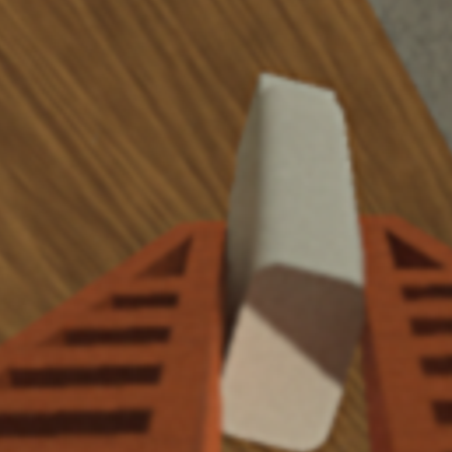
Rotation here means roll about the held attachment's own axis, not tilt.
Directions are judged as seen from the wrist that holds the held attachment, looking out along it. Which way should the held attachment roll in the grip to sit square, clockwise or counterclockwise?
counterclockwise

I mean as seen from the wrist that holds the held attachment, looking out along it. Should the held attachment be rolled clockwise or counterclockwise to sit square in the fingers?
counterclockwise

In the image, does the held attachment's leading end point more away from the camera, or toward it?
away

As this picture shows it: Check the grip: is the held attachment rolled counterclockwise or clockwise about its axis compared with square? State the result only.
clockwise
